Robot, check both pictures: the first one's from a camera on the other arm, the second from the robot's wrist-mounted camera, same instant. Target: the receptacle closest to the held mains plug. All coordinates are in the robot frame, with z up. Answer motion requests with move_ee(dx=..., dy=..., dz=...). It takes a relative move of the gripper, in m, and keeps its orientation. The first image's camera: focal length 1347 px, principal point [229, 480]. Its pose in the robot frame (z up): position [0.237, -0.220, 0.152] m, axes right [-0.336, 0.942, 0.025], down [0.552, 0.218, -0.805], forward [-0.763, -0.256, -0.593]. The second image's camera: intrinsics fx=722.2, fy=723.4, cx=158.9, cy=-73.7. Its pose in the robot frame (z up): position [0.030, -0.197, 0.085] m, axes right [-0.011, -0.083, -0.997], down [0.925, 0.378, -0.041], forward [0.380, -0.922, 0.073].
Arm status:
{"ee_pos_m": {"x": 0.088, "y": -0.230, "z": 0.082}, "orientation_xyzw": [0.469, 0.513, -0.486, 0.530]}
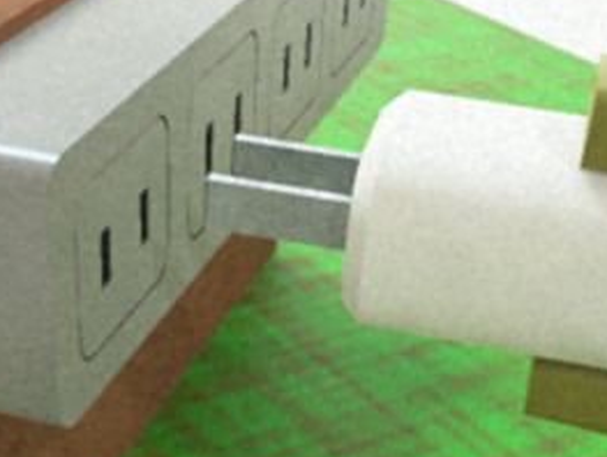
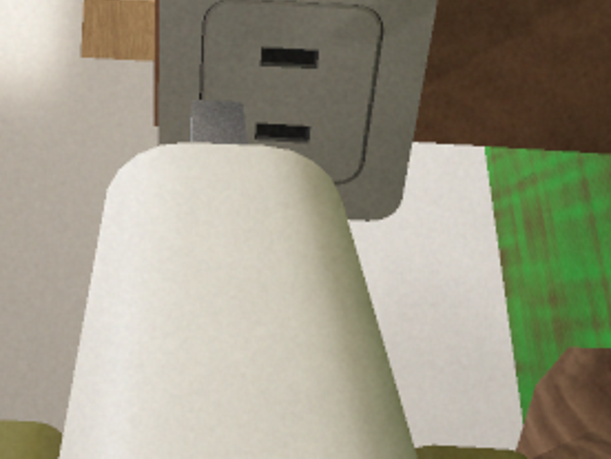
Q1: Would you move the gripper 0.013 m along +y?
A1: move_ee(dx=0.000, dy=0.013, dz=0.000)
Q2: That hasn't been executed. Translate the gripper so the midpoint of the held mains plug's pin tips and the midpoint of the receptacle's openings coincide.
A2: move_ee(dx=0.000, dy=-0.013, dz=-0.010)
